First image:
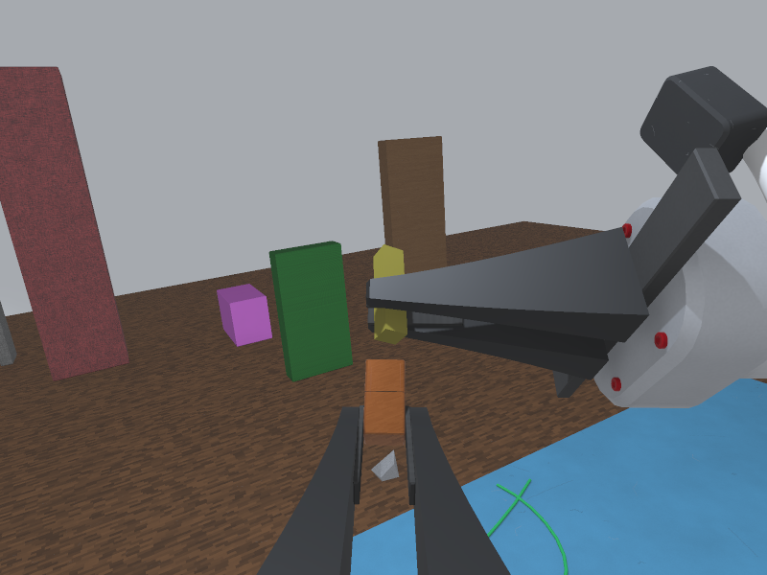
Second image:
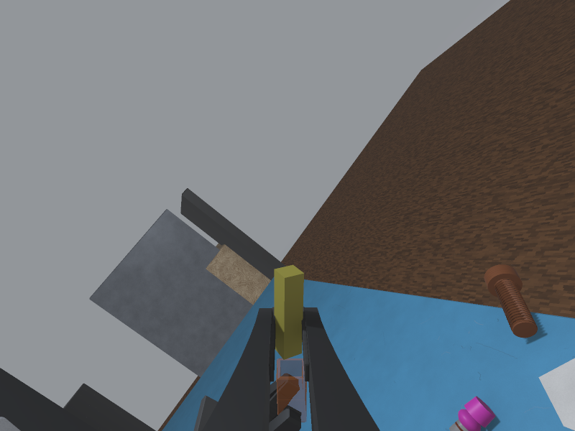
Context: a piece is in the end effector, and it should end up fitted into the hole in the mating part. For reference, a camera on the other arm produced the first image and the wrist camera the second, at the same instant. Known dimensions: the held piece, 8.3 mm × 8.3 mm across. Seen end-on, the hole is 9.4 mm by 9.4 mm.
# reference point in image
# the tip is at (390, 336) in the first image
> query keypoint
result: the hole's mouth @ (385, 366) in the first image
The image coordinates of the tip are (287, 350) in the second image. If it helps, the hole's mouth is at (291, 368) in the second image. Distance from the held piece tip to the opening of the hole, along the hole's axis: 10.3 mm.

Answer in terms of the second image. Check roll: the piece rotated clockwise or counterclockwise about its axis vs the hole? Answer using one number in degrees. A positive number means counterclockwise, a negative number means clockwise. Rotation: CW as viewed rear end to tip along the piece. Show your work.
Across its tip, its midline runs from (278, 353) to (296, 347)
Matched to the hole, that would run from (277, 350) to (297, 350)
So it's rolled about 29° counterclockwise
Answer: 29
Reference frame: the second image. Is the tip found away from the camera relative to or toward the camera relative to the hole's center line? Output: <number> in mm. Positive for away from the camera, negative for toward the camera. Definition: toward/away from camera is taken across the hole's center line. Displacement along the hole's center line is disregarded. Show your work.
The second image: tip at (287, 350), hole at (291, 368)
The first image: tip at (390, 336), hole at (385, 366)
Let g be the gap along the axis, d the offset away from the second image's camera, and s the offset to the right in the second image
s ≈ -1.4 mm
In the second image it looks 6.6 mm out along the axis: 0.74 g + 0.67 d = 6.6
In the first image it looks 1.6 mm across the axis (right is positive): -1.0 d + 0.02 s = 1.6
Solving: g = 10.4 mm, d = -1.6 mm
Answer: -1.6
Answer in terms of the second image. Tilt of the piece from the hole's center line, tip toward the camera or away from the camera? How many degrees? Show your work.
Tip at (287, 350)
30 mm back along its center line: (288, 284)
If it were straight, that would be at (286, 286)
The difference has a component of 1.5 px away from the camera
At about 1.35 px/mm, that's 1.5 / 1.35 = 1.1 mm
Its rear end leans asin(1.1 / 30) = 2° that way, so its tip points toward the camera
Answer: toward, 2°
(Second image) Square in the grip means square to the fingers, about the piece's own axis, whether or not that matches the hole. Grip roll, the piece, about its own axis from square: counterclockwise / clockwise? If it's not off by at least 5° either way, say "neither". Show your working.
Across its tip, its midline runs from (278, 353) to (296, 347)
Square in the fingers, that would run from (277, 350) to (297, 350)
So it's rolled about 29° counterclockwise
Answer: counterclockwise
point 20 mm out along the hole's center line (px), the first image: (386, 314)
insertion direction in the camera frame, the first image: [-0.03, 0.85, -0.53]
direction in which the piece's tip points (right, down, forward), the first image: [0.01, 0.83, -0.56]
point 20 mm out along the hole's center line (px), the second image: (290, 328)
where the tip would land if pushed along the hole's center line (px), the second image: (288, 370)
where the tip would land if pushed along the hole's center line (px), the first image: (390, 365)
